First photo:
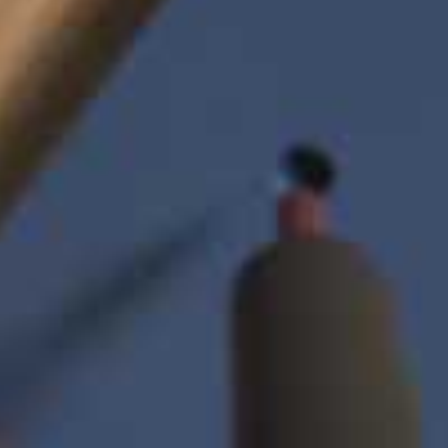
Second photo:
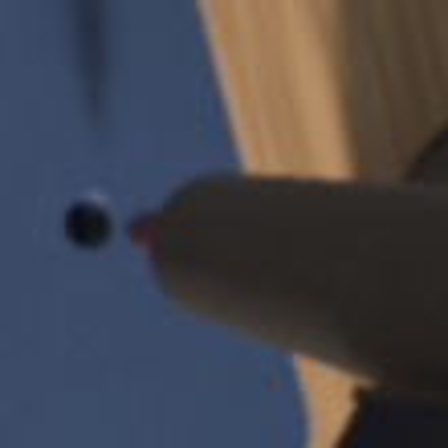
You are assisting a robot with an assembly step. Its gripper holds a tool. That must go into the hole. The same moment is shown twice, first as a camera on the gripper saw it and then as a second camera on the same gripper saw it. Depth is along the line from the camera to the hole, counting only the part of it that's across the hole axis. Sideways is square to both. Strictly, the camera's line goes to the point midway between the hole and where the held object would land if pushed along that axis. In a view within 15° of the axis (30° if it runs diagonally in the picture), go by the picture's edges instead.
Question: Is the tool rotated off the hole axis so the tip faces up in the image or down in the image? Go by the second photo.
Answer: Up
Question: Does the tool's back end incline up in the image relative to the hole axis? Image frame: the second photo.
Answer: No
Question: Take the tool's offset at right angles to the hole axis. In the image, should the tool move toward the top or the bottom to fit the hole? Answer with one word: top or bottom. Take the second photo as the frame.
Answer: top
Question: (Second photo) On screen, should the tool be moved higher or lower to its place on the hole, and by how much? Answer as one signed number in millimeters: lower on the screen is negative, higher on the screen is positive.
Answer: +1 mm
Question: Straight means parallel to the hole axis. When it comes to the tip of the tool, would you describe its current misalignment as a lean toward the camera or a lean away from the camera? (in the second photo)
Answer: Away
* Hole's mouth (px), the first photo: (304, 174)
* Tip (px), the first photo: (294, 183)
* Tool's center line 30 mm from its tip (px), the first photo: (321, 397)
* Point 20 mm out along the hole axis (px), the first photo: (265, 294)
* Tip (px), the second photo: (126, 226)
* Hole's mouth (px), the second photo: (89, 221)
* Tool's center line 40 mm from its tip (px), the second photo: (382, 281)
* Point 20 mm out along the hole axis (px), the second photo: (200, 198)
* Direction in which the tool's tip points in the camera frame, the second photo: [-0.23, -0.16, 0.96]
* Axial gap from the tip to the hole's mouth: 5 mm
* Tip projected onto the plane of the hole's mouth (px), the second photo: (102, 230)
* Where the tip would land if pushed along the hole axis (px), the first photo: (303, 157)
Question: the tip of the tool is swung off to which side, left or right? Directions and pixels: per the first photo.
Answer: left
